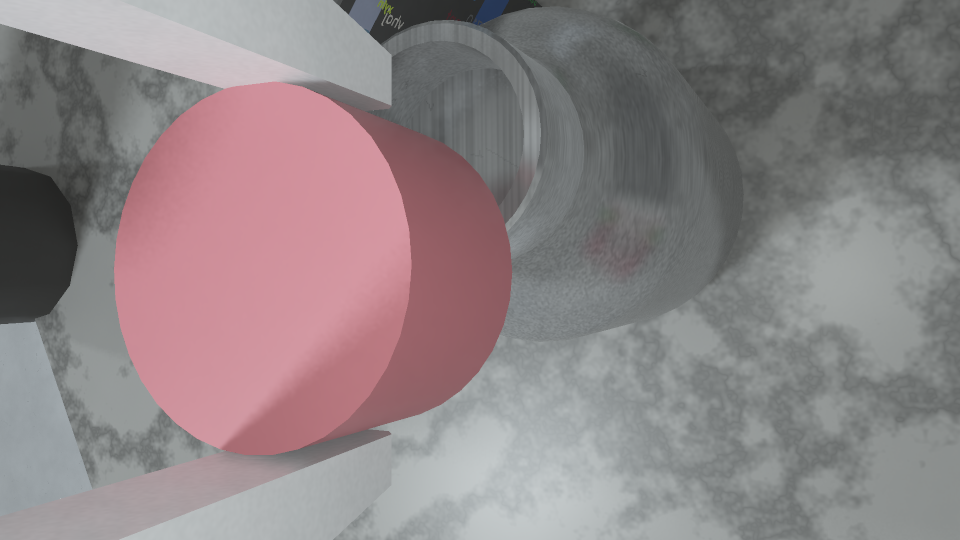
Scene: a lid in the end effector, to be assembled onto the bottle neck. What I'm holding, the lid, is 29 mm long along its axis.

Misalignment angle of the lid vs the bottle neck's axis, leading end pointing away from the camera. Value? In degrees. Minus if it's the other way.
0
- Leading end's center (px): x=378, y=273
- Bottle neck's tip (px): x=430, y=141
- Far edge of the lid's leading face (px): x=264, y=251
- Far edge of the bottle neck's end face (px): x=333, y=130
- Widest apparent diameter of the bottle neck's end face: 236 px
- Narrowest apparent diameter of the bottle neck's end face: 205 px
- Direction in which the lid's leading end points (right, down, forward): [0.41, 0.03, 0.91]
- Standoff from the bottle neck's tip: 12.2 mm
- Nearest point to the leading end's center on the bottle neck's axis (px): x=391, y=129
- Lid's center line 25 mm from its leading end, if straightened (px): x=268, y=274
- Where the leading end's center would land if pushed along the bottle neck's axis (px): x=417, y=273
